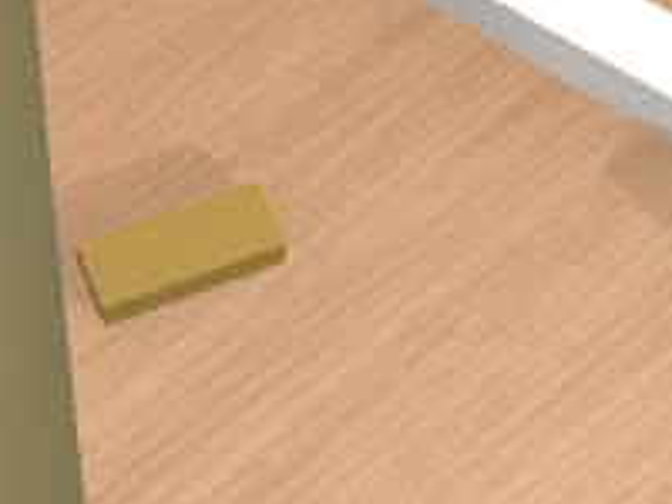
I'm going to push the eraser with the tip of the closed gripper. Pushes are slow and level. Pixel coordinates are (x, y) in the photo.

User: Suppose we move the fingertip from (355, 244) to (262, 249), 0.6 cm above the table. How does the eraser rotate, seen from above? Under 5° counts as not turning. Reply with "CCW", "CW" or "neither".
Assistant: neither
